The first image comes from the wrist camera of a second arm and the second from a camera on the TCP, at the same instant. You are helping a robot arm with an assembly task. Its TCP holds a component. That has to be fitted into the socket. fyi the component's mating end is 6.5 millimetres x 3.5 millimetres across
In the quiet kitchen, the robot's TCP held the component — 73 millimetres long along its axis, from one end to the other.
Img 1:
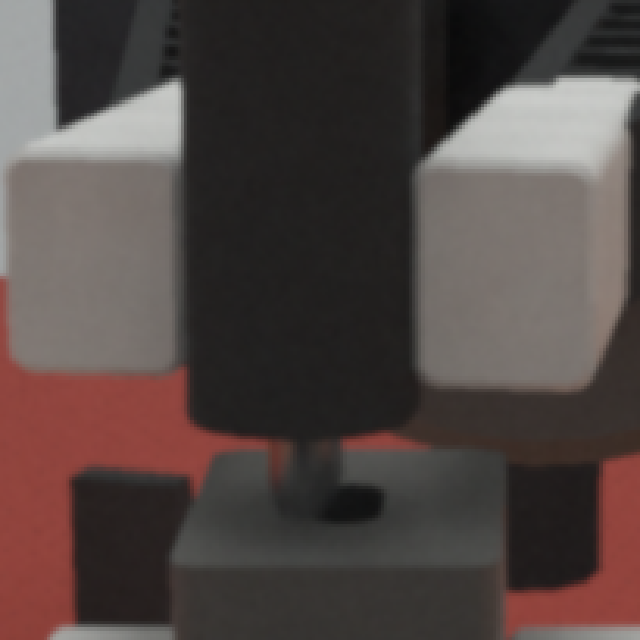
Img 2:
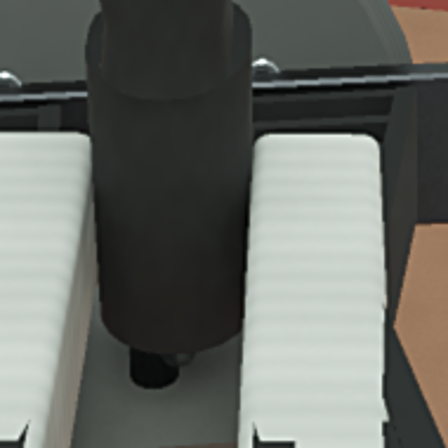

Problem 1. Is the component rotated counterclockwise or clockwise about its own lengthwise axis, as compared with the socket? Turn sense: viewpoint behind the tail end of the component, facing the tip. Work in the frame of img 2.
clockwise
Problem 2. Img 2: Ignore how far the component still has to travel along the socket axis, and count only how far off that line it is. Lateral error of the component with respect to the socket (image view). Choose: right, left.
Right
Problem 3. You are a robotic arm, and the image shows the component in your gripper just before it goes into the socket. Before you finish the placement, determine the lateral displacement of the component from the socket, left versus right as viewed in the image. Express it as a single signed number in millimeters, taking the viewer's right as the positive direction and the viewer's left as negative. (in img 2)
+2 mm
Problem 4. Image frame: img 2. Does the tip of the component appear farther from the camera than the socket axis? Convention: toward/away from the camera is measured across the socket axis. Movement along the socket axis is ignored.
yes
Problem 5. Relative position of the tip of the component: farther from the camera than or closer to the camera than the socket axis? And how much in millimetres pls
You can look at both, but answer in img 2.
farther, 1 mm
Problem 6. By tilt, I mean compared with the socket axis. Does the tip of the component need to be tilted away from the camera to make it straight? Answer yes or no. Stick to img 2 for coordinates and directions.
no
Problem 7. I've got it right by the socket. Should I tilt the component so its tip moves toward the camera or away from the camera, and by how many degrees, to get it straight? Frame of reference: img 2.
Tip toward the camera, 2°
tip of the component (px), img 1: (307,506)
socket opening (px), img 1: (348,503)
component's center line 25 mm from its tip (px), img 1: (302,46)
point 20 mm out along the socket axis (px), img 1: (341,144)
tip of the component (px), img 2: (179,346)
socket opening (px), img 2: (154,360)
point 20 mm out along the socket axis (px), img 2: (147,151)
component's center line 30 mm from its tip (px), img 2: (168,32)
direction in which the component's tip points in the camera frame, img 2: [-0.01, 0.89, 0.46]
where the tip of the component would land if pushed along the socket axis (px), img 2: (179,348)
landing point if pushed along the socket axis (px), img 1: (307,510)
